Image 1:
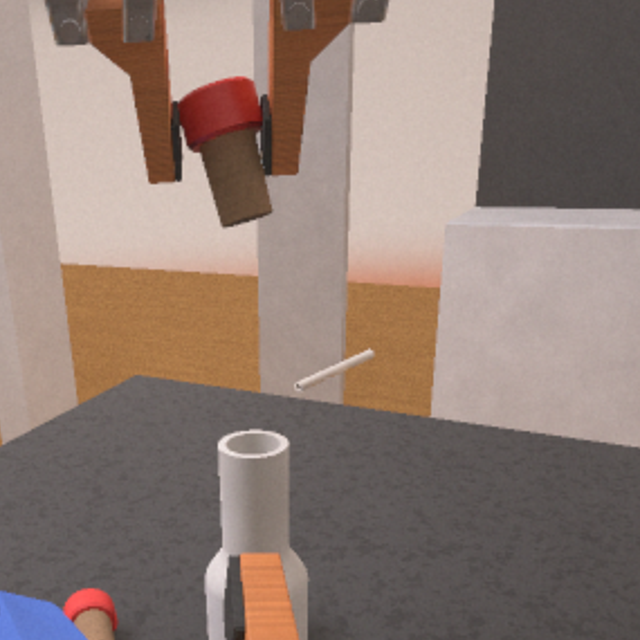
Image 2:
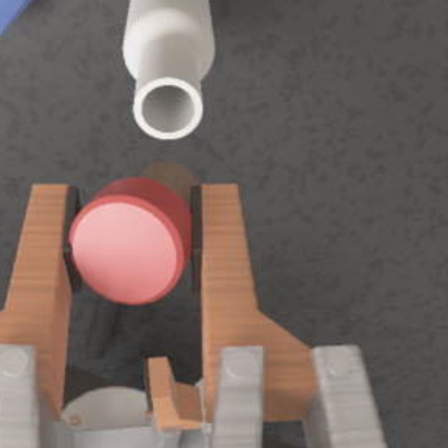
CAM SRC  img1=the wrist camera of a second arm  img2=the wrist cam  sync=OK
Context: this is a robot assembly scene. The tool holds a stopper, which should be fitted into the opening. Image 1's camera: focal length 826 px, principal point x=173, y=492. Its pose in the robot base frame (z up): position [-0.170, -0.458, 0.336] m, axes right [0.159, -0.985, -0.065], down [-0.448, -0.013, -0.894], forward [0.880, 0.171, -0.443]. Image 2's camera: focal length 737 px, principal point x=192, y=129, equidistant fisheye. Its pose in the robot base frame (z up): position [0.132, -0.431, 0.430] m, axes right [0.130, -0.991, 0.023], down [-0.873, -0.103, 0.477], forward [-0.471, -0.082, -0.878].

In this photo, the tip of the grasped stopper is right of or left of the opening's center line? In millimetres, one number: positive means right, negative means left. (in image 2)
0.1

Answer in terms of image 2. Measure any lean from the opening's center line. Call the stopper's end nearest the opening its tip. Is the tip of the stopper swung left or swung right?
It's swung right.

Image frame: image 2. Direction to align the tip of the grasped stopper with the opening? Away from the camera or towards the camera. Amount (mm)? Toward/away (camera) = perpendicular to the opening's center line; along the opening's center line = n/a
Away, 10.2 mm

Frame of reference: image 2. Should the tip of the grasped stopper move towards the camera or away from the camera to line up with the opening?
Away

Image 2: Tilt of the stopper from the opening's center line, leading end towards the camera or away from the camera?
Away

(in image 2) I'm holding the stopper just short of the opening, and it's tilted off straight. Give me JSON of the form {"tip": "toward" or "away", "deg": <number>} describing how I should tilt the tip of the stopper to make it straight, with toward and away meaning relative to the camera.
{"tip": "toward", "deg": 14}
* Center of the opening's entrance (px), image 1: x=253, y=443
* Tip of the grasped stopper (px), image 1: x=247, y=219
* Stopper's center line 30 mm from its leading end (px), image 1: x=215, y=98
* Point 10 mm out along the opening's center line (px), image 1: x=252, y=409
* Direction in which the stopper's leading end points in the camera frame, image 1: [0.28, 0.94, 0.19]
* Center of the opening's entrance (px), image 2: x=168, y=109
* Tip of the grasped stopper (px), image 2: x=167, y=192
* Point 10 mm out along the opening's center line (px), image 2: x=167, y=126
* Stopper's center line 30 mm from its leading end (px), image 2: x=126, y=250
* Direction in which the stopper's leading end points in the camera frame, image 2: [0.20, -0.24, 0.95]
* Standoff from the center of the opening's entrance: 57.6 mm
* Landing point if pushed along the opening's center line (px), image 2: x=168, y=76
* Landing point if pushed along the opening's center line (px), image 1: x=252, y=429

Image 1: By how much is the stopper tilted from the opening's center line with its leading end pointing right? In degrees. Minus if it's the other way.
14

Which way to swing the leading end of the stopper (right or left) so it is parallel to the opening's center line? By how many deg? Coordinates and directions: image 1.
Left, 14°
